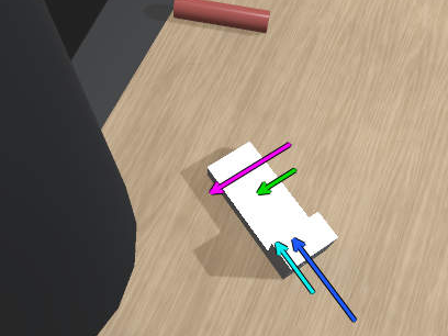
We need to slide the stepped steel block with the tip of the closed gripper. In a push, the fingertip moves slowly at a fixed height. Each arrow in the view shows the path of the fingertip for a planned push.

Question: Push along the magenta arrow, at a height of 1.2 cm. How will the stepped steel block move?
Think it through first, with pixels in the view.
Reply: The push goes from [289, 144] to [211, 192].
In the view, it goes mostly left.
The center of mass is at [273, 216].
The push's line passes above the center of mass.
Pushing left, above the center of mass, turns it counterclockwise.
Answer: It slides, and turns counterclockwise by about 40° (seen from above).
